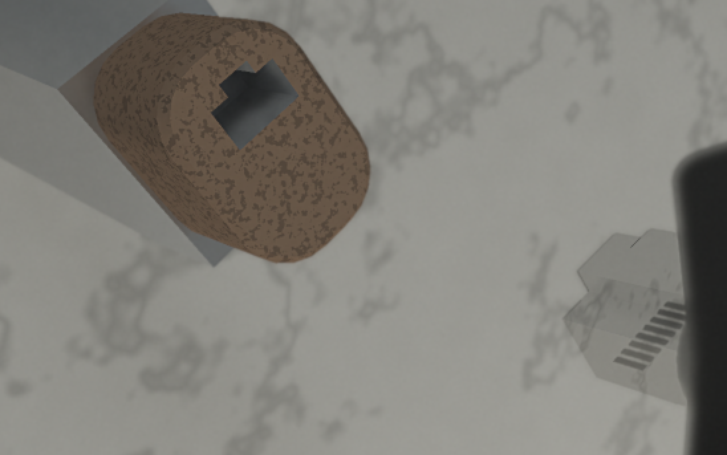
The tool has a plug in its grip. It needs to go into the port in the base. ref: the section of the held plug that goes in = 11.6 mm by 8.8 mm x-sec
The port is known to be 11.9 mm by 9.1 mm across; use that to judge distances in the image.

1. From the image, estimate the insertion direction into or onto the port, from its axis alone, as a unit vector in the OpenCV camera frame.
[-0.70, -0.17, 0.69]
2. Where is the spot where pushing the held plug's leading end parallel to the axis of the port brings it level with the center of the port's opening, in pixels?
(184,166)
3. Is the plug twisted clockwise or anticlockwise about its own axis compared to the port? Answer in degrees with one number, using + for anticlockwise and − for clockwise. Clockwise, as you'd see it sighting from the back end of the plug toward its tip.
-5
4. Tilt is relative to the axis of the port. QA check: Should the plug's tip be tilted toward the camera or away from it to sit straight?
The tip should be tilted 6° toward the camera.
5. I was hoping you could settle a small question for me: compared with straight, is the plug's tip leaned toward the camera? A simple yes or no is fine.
No
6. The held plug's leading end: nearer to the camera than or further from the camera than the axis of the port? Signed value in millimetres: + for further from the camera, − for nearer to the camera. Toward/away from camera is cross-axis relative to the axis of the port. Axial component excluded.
-8.0
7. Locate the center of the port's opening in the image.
(256,104)
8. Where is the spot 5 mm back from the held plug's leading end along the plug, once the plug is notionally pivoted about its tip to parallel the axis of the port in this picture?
(667,315)
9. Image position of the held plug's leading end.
(621,301)
